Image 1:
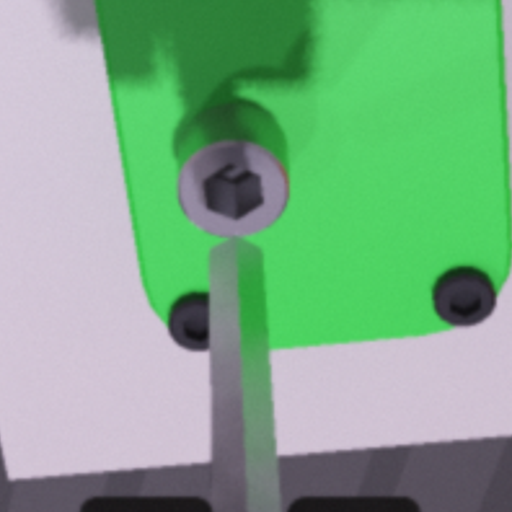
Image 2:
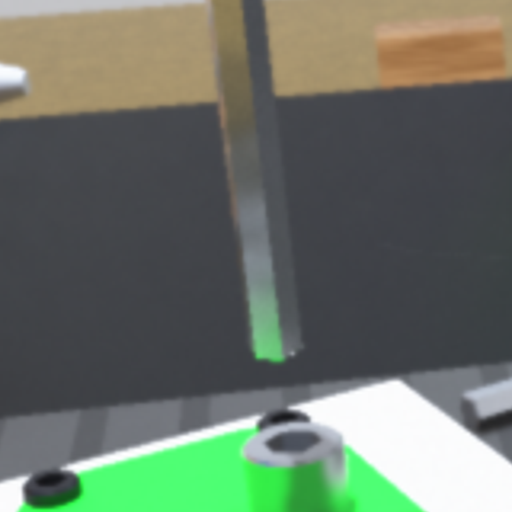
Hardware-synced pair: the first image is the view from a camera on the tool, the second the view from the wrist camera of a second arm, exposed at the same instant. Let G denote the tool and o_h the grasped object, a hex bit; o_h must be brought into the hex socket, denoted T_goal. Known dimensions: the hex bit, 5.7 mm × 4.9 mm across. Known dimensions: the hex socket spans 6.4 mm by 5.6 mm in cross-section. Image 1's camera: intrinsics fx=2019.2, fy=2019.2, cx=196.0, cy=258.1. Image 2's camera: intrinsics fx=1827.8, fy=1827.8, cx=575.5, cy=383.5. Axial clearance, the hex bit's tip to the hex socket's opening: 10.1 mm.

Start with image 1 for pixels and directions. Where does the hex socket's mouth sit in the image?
x=233, y=192

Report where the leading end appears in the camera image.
x=235, y=261

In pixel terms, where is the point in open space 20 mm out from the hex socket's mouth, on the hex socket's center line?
x=232, y=308

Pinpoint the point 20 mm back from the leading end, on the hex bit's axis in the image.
x=239, y=364

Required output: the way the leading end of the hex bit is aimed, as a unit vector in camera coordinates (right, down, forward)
[0.00, -0.43, 0.90]

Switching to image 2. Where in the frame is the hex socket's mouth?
x=292, y=441

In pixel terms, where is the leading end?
x=275, y=349

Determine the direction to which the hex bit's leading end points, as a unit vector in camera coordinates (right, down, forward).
[0.02, 0.87, 0.50]

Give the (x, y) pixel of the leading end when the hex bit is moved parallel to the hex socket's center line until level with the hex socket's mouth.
x=287, y=437

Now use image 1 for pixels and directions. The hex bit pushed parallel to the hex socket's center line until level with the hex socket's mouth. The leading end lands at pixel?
x=235, y=204

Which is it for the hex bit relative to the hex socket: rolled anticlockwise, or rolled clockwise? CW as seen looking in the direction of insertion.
Clockwise

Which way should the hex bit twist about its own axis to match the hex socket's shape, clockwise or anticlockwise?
Anticlockwise

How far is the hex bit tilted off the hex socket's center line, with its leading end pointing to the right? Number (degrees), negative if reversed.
-1.0

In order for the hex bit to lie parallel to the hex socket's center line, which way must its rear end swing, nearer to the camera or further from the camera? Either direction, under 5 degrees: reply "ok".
Further

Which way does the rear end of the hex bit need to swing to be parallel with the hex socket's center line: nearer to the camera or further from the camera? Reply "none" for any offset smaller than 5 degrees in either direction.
Further

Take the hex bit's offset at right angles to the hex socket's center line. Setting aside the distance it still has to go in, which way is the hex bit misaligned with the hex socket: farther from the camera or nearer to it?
Farther

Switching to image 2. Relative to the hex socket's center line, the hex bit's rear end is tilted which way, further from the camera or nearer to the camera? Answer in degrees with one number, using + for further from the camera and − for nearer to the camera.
-7.1

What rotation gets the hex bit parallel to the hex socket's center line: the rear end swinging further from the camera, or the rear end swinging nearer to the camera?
Further
